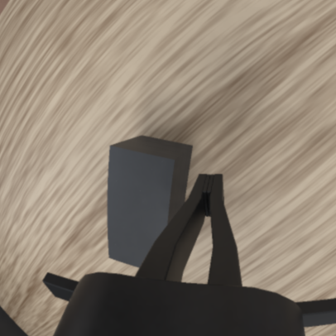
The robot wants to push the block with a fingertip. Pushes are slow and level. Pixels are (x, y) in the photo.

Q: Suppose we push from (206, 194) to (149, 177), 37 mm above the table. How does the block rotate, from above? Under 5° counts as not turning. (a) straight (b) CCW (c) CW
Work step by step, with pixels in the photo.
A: In the photo, it goes mostly left.
The center of mass is at (149, 201). Projected to the push's height, it's at (144, 206).
The push's line passes above the center of mass.
Pushing left, above the center of mass, turns it counterclockwise.
Answer: b
